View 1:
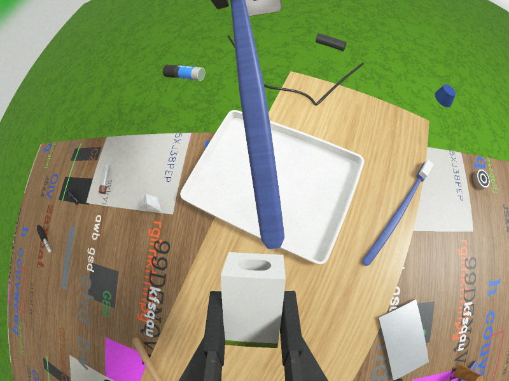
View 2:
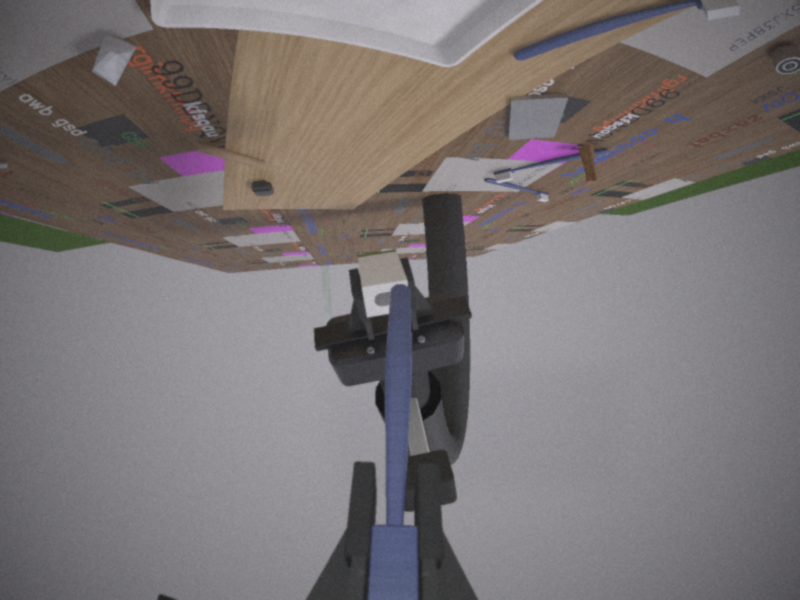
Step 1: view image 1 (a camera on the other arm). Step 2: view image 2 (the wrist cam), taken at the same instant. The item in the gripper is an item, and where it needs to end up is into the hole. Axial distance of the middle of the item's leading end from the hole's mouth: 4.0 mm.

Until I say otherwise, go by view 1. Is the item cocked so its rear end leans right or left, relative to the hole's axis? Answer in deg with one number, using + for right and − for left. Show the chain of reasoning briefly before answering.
Leading end at (273, 247)
50 mm back along its center line: (257, 125)
If it were straight, that would be at (279, 123)
The difference has a component of 22.3 px left
At about 2.66 px/mm, that's 22.3 / 2.66 = 8.4 mm
Its rear end leans asin(8.4 / 50) = 10° that way, so its leading end points right
=> -10

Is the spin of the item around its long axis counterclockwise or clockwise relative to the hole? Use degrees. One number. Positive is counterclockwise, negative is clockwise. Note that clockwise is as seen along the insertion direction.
-7

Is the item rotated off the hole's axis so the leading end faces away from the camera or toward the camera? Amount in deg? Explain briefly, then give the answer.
If it were straight, the item would be seen about 63° from end-on
It's seen about 65° from end-on
Its rear end leans 65 - 63 = 2° away from the camera, so its leading end points toward the camera
=> Toward, 2 degrees

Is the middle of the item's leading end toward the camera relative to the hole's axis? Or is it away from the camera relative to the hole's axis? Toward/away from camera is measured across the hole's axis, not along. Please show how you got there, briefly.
View 1: leading end at (273, 247), hole at (254, 264)
View 2: leading end at (400, 286), hole at (386, 299)
Let g be the gap along the axis, d the offset away from view 1's camera, and s the offset to the right in view 1
s ≈ 7.5 mm
In view 1 it looks 7.6 mm out along the axis: 0.86 g + 0.52 d - 0.02 s = 7.6
In view 2 it looks -4.4 mm out along the axis: 0.53 g - 0.84 d + 0.08 s = -4.4
Solving: g = 3.9 mm, d = 8.4 mm
=> Away

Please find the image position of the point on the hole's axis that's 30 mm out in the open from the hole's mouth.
(256, 190)

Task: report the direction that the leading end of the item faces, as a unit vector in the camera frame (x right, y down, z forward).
[0.14, 0.97, 0.19]

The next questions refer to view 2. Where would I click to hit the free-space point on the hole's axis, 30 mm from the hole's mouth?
(395, 332)

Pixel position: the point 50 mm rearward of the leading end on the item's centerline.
(399, 348)

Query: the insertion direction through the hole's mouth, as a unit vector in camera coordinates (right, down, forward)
[-0.16, -0.52, 0.84]

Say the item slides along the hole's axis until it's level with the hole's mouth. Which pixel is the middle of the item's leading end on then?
(399, 282)

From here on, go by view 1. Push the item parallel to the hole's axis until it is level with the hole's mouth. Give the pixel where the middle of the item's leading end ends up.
(273, 255)

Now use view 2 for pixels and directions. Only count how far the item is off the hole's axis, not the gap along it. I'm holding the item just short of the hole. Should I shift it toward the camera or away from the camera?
I should shift it away from the camera.

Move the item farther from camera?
Yes
